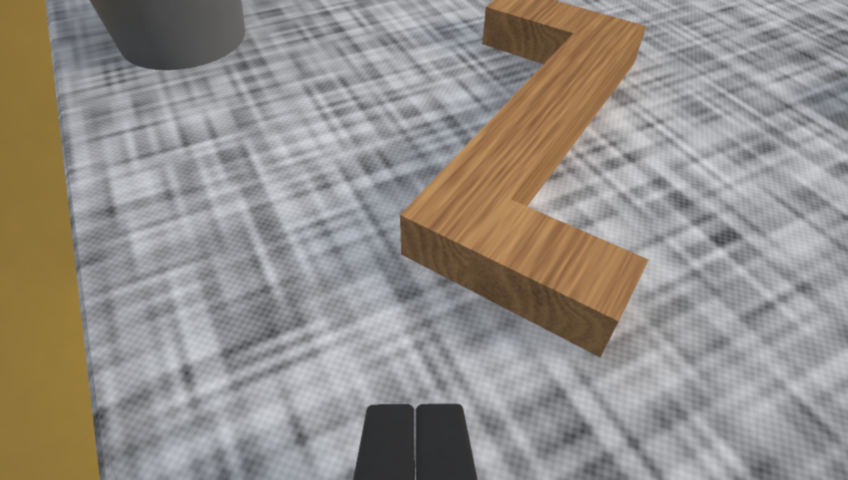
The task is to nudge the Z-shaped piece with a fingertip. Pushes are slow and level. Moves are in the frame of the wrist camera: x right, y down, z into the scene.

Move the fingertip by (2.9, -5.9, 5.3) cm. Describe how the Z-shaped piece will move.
It slides along with almost no turn.
